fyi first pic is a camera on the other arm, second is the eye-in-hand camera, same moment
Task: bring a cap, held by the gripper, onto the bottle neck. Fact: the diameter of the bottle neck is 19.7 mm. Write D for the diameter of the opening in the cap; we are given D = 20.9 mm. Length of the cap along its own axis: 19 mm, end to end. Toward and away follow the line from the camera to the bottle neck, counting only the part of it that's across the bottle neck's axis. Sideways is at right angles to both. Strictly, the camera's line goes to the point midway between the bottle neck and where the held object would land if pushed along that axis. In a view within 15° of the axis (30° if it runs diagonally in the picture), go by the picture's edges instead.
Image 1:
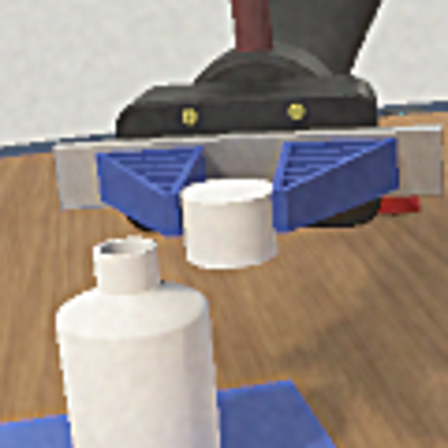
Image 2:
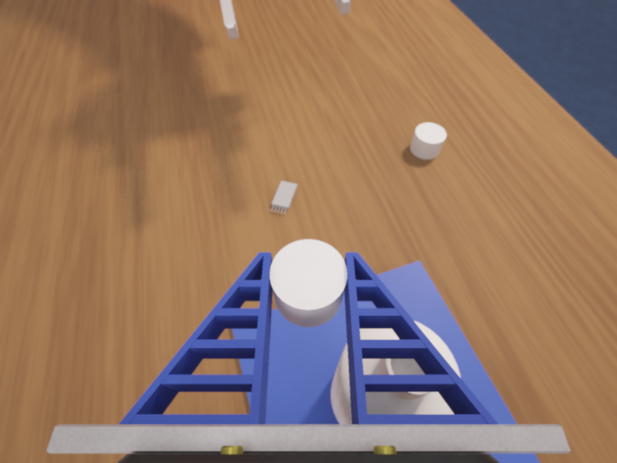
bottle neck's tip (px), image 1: (124, 246)
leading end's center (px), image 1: (232, 254)
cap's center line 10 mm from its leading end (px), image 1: (229, 220)
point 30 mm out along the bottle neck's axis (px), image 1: (113, 152)
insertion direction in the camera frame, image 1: [0.11, 0.92, 0.37]
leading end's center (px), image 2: (308, 293)
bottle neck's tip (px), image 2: (413, 364)
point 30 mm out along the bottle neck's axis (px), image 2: (442, 341)
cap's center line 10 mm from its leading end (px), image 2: (308, 283)
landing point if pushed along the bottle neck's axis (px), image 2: (308, 298)
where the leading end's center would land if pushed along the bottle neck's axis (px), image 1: (233, 268)
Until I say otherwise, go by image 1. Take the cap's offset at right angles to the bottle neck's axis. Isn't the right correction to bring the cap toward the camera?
No
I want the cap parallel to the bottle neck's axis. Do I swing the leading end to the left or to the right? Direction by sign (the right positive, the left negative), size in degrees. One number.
0
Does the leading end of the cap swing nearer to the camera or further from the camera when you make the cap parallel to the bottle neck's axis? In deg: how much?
0 degrees
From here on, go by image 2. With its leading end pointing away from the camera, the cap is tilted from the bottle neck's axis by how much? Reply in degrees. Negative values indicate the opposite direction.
0
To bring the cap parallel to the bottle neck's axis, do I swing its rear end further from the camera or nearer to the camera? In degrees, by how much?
0 degrees
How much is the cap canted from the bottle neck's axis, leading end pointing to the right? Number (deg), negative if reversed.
0
